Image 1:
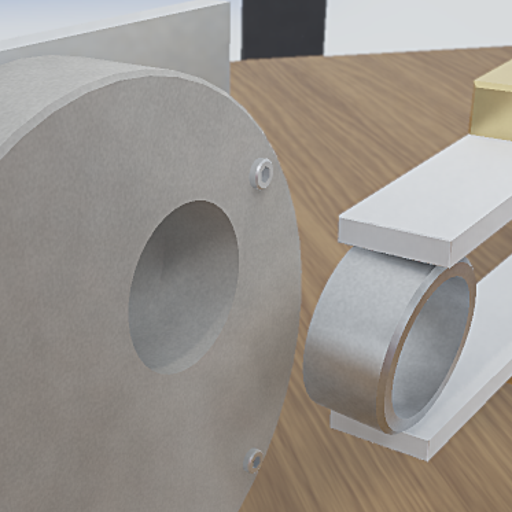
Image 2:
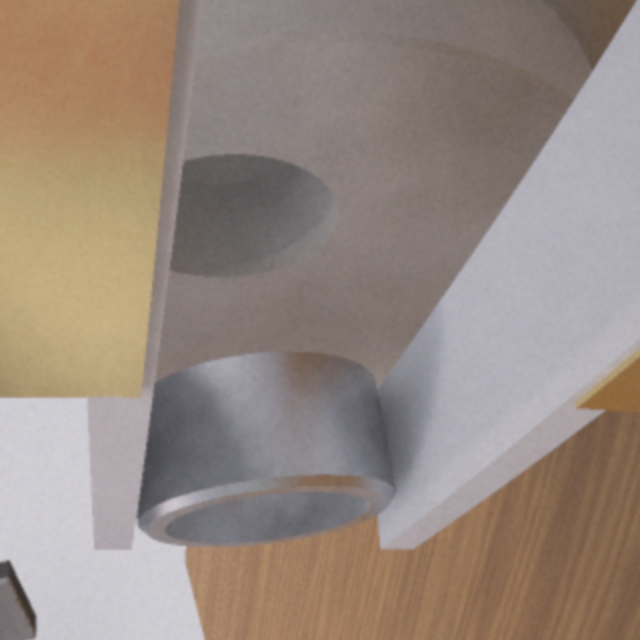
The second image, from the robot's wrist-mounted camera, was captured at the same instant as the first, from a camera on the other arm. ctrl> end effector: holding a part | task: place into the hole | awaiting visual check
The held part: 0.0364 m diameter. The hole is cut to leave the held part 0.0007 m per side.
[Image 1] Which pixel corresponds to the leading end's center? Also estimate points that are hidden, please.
(354, 320)
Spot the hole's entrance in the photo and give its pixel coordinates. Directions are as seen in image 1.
(186, 289)
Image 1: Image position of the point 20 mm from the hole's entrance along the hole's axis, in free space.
(262, 312)
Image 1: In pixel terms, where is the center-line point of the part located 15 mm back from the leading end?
(421, 345)
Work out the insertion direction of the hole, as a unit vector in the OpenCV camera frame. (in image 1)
[-0.77, -0.34, 0.55]
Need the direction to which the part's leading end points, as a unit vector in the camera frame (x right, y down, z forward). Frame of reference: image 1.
[-0.76, -0.40, 0.50]
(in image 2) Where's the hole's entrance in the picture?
(228, 222)
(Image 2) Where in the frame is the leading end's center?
(252, 404)
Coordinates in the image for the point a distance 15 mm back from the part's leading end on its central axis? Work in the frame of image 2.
(265, 504)
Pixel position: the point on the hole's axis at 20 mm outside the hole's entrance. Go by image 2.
(235, 325)
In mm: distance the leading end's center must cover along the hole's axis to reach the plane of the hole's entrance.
37 mm
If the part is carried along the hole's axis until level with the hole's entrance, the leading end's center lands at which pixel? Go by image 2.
(236, 195)
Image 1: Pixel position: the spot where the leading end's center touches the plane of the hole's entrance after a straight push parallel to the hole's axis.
(209, 278)
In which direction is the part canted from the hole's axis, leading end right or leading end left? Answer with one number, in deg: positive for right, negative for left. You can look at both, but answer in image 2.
-4
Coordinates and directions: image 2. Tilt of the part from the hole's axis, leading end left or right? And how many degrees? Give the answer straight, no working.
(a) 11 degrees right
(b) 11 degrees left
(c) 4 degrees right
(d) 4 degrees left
d
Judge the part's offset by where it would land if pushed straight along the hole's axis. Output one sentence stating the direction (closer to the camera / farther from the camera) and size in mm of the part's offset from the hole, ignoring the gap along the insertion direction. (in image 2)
The part is 8 mm closer to the camera.
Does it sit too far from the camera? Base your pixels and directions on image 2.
No.
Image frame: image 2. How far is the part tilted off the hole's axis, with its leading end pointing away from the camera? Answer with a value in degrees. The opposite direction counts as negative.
-1
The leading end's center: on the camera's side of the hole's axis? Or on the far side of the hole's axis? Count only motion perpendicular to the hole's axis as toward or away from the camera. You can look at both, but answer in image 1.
far side
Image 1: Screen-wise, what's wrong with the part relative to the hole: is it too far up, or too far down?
It's too far up on the screen.
